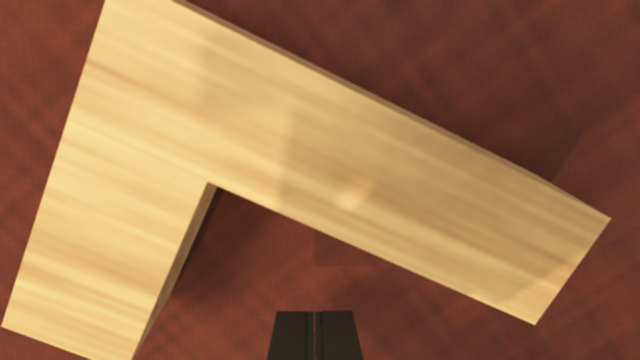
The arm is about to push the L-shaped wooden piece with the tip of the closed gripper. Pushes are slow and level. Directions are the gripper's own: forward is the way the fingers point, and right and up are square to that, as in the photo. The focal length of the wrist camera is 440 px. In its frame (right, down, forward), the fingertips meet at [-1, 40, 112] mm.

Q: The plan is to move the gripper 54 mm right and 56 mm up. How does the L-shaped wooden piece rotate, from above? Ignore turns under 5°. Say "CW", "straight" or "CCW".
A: CCW

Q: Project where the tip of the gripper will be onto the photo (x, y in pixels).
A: [559, 114]

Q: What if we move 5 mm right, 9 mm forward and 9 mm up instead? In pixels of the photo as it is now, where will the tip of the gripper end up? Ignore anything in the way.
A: [333, 287]
